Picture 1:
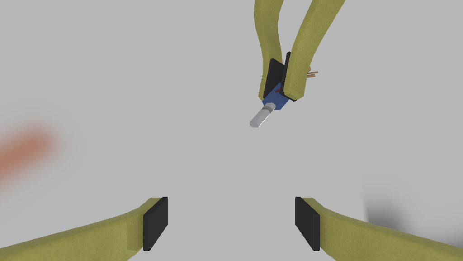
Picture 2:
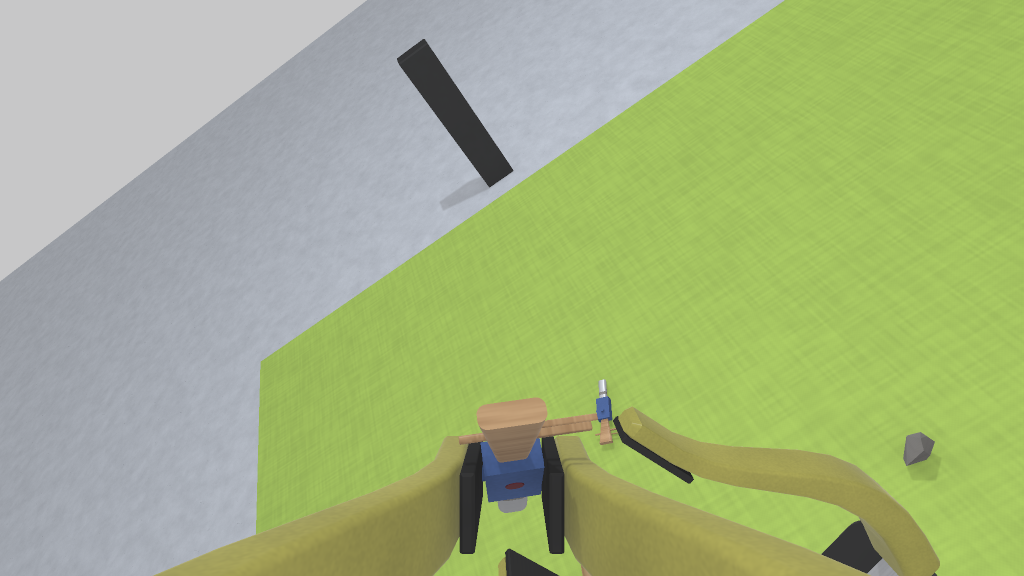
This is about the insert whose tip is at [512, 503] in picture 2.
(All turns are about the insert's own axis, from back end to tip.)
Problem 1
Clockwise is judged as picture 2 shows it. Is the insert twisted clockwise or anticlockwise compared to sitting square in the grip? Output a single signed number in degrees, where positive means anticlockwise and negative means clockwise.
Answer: 8
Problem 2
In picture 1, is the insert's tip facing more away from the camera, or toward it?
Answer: Toward
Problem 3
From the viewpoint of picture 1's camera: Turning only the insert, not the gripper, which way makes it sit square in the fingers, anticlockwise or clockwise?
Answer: Anticlockwise
